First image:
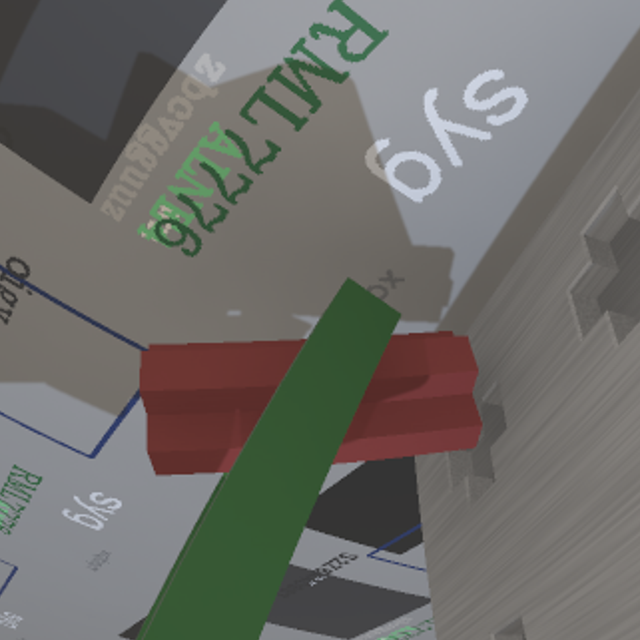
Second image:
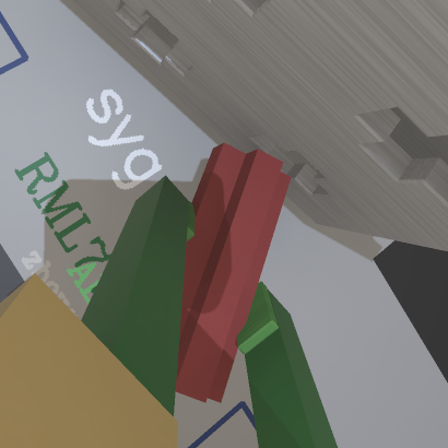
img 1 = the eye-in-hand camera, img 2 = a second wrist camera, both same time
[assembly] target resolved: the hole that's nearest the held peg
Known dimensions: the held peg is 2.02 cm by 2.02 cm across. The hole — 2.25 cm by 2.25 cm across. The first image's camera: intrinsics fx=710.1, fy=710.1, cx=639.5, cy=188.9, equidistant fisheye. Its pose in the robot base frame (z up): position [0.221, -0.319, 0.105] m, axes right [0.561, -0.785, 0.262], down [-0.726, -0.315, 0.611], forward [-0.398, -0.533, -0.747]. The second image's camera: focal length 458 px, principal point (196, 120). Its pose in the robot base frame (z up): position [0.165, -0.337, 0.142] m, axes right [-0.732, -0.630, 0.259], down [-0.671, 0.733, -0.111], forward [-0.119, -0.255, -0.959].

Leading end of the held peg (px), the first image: (463, 388)
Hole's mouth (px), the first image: (472, 438)
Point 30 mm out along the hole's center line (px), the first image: (308, 404)
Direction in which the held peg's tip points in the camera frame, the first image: [0.85, 0.00, 0.52]
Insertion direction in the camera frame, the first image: [0.79, 0.31, 0.53]
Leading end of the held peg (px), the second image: (251, 162)
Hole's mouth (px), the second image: (289, 166)
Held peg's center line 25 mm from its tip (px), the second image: (219, 255)
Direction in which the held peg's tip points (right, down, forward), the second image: [0.36, -0.86, 0.37]
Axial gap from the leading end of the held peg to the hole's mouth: 4.4 mm
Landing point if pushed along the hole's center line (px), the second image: (261, 149)
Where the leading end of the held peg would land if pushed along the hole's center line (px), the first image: (485, 392)

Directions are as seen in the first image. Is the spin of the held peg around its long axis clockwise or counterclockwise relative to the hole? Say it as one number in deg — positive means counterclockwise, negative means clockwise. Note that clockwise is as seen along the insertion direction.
0

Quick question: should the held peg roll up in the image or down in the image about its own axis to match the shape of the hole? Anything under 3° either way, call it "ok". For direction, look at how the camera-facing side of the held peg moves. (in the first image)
ok

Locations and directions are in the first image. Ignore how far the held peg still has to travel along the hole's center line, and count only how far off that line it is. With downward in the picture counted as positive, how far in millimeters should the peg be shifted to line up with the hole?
+8.5 mm

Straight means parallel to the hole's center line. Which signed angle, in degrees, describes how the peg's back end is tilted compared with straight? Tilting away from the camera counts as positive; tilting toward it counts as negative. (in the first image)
+7°

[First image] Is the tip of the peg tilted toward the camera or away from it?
toward

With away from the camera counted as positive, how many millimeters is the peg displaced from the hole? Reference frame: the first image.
-2.1 mm

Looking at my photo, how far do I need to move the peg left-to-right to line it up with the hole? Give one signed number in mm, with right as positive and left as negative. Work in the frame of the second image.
+8.2 mm

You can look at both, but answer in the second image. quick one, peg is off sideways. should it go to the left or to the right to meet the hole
to the right
